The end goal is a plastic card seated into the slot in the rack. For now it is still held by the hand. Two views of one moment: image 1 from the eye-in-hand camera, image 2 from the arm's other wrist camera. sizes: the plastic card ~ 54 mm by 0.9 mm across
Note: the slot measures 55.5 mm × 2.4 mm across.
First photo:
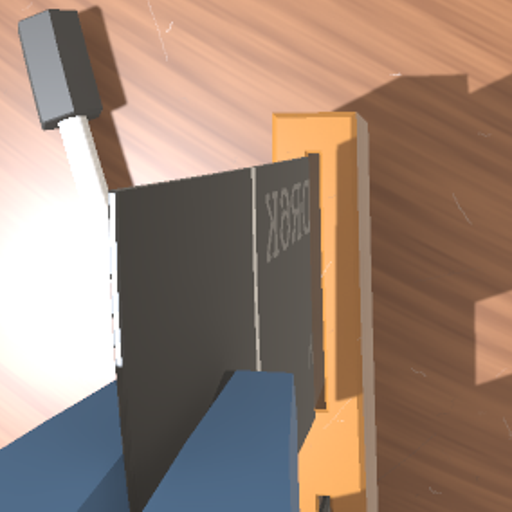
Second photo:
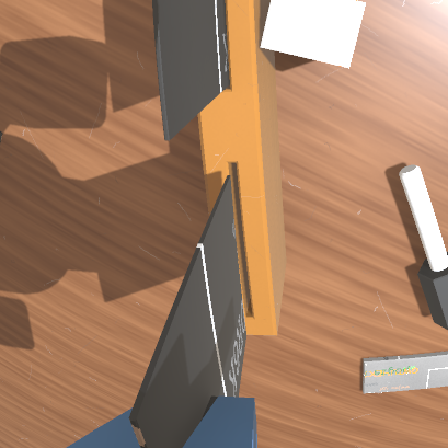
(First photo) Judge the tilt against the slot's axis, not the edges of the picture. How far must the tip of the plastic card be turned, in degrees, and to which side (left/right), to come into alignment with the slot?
3 degrees, left
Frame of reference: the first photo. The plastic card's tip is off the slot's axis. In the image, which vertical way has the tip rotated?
Up
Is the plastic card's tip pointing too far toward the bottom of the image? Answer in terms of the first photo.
No
